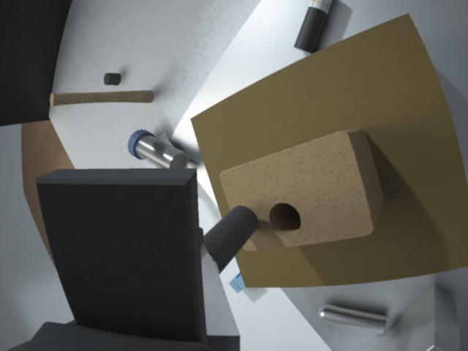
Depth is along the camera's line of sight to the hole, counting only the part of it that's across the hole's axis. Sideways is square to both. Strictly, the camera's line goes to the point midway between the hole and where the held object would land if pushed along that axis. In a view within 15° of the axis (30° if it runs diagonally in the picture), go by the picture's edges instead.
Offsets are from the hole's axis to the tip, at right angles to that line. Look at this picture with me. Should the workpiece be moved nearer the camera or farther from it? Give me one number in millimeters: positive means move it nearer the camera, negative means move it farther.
+15.1 mm

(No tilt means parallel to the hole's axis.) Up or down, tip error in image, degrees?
Up 12°

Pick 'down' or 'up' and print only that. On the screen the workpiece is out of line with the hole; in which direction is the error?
up
